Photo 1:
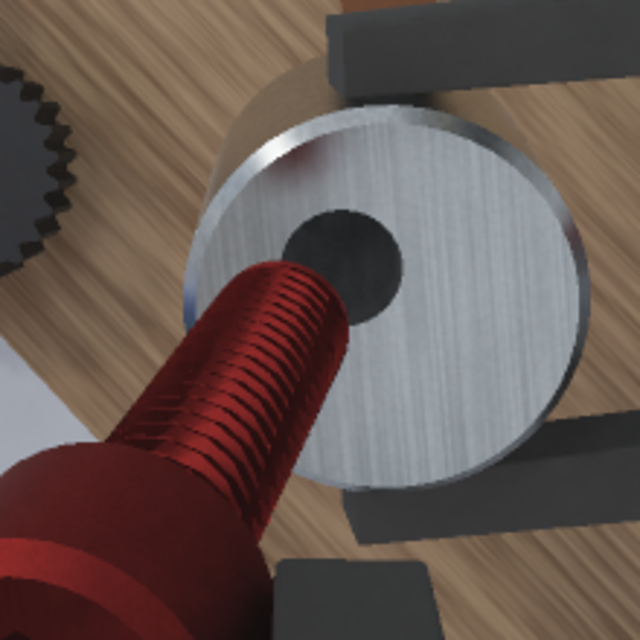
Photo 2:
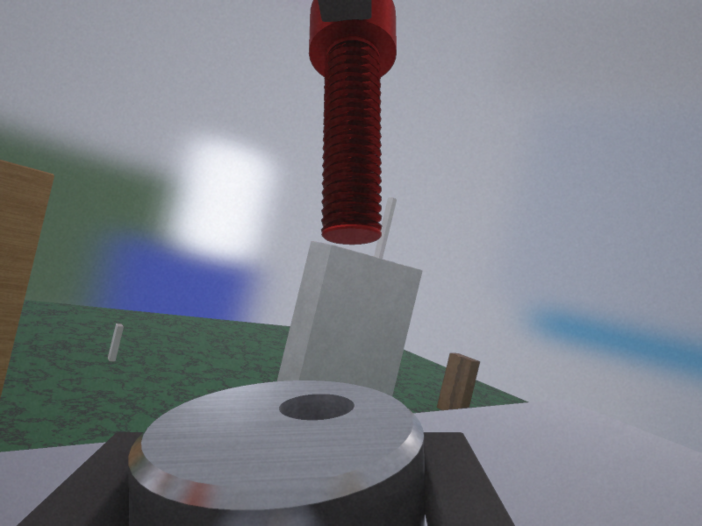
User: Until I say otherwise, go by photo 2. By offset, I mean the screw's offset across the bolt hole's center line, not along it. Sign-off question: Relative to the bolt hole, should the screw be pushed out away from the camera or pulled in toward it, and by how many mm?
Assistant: In toward the camera, 5 mm
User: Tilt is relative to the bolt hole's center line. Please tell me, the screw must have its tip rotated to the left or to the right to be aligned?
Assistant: To the right.
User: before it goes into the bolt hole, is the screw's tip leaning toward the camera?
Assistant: yes
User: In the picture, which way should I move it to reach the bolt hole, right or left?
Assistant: left
